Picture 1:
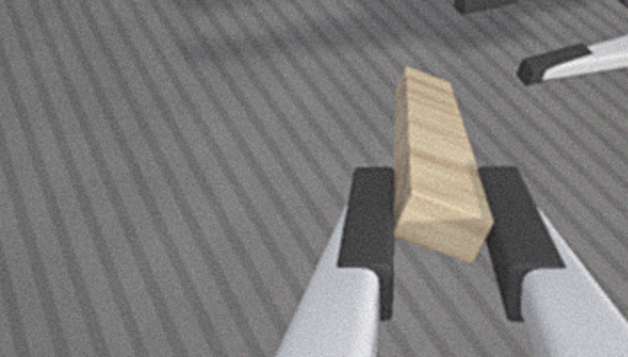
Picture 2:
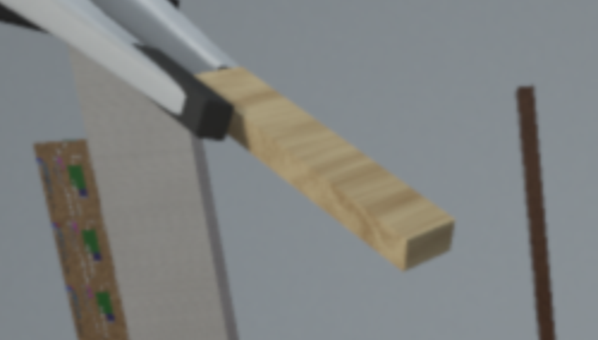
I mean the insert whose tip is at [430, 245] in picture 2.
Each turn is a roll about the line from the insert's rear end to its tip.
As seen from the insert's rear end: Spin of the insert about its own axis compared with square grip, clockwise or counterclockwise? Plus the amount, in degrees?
clockwise, 22°
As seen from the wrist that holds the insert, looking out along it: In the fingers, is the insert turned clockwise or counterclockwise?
clockwise
